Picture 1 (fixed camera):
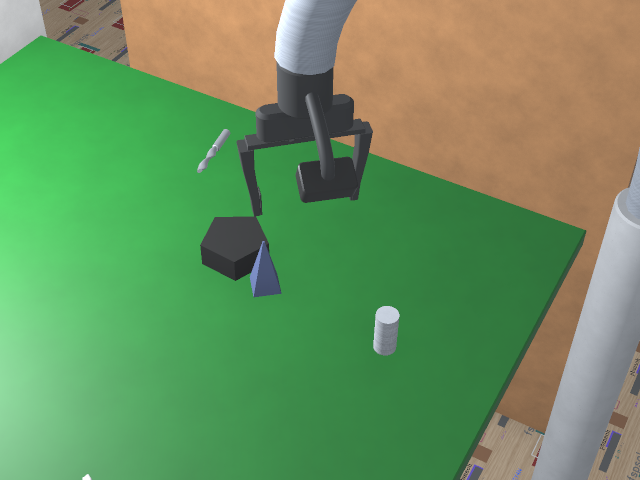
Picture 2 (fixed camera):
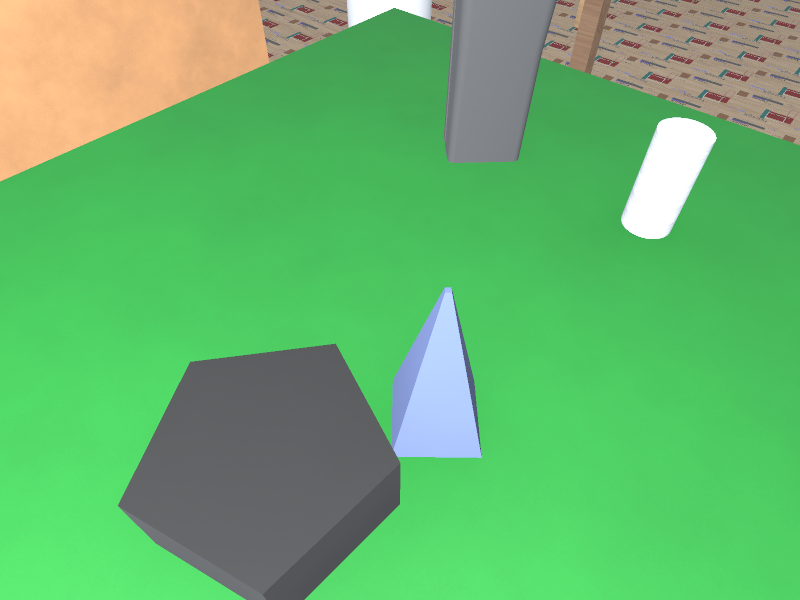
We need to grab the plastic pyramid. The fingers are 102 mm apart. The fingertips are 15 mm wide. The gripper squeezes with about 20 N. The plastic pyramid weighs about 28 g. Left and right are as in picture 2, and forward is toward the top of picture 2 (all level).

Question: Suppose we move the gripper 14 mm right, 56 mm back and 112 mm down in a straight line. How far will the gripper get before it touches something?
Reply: All the way
